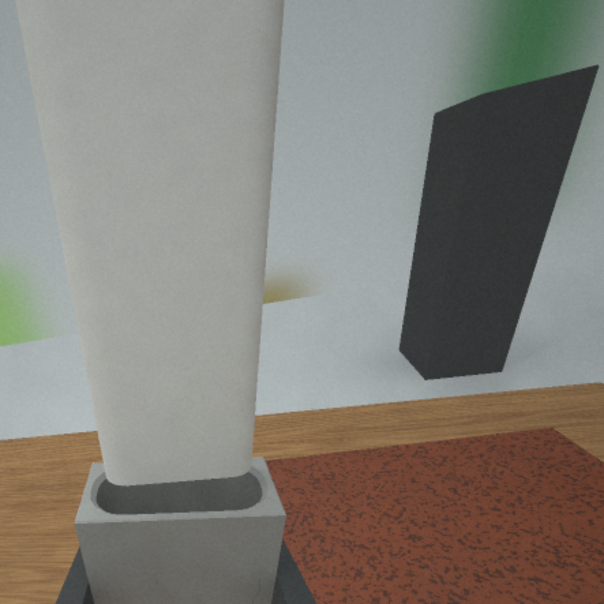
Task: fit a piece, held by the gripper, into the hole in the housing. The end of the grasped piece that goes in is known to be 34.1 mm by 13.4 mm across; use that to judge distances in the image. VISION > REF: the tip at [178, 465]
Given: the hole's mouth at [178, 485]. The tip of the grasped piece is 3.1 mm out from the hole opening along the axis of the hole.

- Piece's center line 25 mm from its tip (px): [172, 359]
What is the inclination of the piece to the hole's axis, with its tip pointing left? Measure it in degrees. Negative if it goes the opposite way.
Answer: -1
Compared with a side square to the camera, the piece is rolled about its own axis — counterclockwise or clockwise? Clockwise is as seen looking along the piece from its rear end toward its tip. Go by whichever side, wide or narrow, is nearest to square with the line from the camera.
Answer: Counterclockwise
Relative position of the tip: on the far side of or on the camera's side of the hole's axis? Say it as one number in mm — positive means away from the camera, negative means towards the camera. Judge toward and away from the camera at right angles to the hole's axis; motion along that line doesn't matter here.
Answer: +3.6
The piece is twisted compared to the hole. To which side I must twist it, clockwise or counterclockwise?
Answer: Clockwise
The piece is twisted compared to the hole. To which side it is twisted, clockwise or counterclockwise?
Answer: Counterclockwise
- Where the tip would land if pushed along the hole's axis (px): [178, 476]
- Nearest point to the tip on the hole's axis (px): [178, 474]
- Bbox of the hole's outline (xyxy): [95, 463, 261, 511]
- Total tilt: 1°
